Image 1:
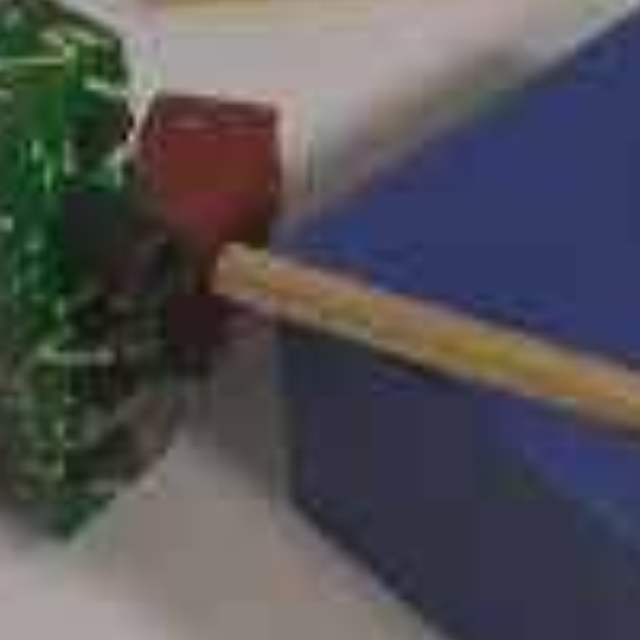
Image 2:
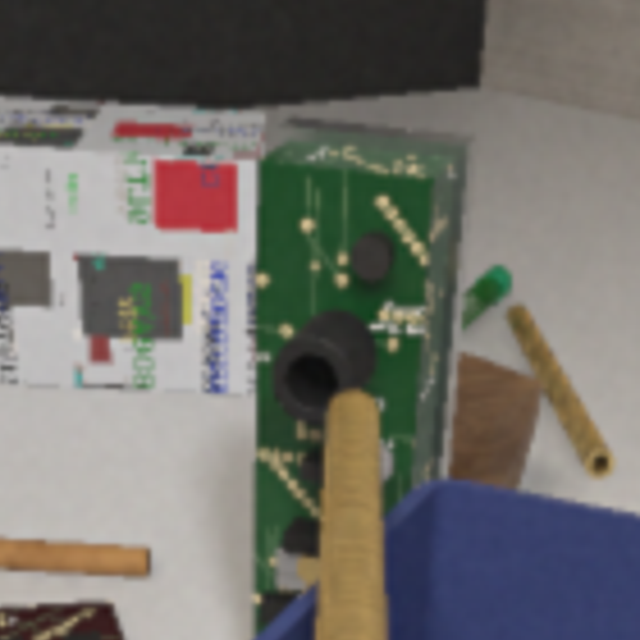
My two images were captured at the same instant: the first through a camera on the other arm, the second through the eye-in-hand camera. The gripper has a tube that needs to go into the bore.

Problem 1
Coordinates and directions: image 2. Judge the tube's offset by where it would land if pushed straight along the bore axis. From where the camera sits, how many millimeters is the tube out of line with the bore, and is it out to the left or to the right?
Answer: 7.3 mm, to the right

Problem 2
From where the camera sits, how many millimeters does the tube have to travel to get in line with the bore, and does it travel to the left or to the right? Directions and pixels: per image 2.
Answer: 7.3 mm, to the left

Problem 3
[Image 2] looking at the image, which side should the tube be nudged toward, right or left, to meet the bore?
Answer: left

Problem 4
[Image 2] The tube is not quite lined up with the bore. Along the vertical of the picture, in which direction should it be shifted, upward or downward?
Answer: Upward

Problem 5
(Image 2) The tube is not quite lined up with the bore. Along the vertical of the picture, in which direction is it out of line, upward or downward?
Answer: Downward

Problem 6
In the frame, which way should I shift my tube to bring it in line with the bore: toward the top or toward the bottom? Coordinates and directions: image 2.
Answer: top

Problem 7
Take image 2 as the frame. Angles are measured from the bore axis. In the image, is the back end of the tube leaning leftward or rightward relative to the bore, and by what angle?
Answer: Rightward, 13°

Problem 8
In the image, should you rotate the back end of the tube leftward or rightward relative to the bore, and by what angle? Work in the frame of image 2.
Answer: Leftward, 13°

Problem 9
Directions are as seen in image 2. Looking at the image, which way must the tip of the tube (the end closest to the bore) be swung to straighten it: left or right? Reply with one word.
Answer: right
